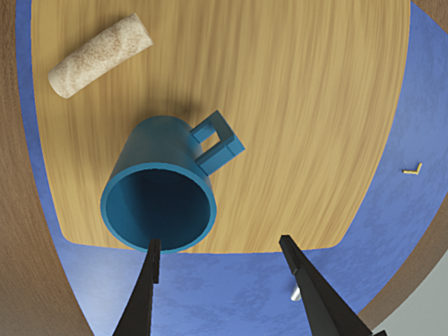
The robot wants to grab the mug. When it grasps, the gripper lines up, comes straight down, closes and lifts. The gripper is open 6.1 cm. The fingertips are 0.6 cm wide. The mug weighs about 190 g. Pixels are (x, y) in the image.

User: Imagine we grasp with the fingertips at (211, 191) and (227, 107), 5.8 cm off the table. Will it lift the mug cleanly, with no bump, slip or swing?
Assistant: No.
